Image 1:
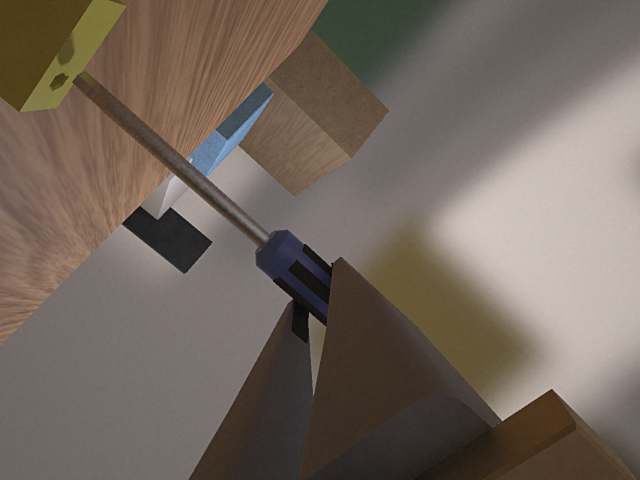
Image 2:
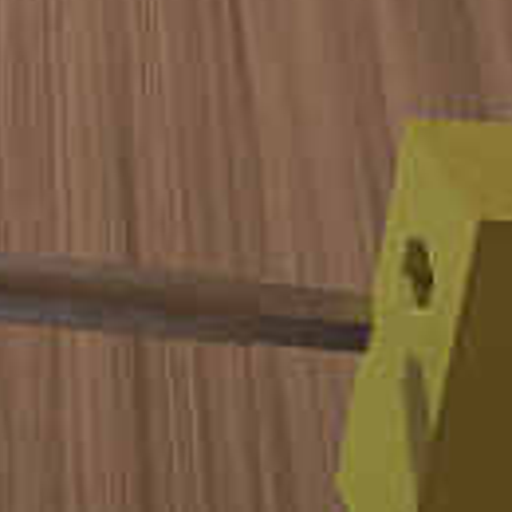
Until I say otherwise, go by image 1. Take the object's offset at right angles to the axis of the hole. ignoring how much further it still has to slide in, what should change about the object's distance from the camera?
make it farther
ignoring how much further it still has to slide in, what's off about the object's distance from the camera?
it's too close
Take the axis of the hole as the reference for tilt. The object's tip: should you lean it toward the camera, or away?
away
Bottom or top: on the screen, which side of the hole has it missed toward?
top
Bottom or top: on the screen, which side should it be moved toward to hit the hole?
bottom
